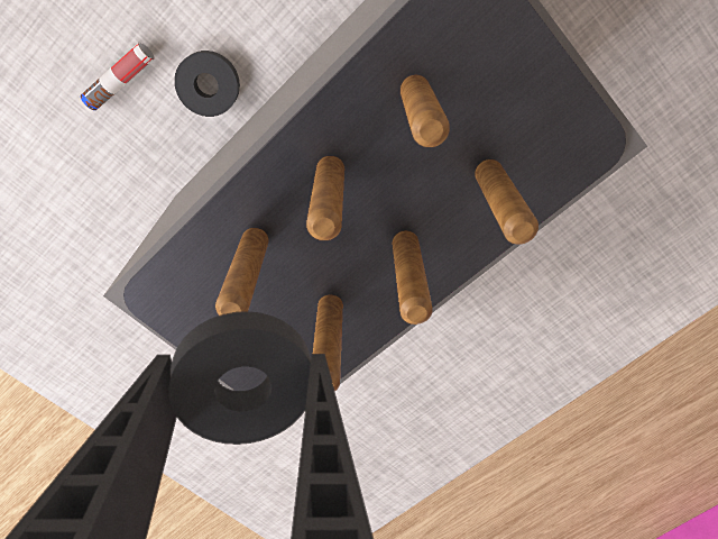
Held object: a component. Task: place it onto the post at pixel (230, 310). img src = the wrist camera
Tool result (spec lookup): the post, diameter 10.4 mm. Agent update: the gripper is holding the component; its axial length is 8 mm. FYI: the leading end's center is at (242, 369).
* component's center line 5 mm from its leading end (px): (243, 382)
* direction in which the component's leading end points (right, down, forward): [-0.21, -0.45, 0.87]

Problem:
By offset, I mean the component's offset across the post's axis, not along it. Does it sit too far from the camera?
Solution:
No.

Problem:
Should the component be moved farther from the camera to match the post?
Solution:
Yes

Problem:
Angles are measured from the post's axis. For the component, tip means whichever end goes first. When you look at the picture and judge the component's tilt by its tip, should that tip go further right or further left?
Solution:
The tip should go further right.

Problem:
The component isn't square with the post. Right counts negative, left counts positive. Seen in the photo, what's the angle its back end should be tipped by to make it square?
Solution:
10.8°
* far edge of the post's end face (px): (228, 318)
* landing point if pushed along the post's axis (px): (267, 277)
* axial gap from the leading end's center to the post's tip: 45.5 mm

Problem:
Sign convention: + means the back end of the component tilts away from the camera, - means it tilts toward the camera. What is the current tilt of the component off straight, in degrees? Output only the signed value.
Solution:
-4.3

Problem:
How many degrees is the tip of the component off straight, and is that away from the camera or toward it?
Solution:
4.3°, away from the camera
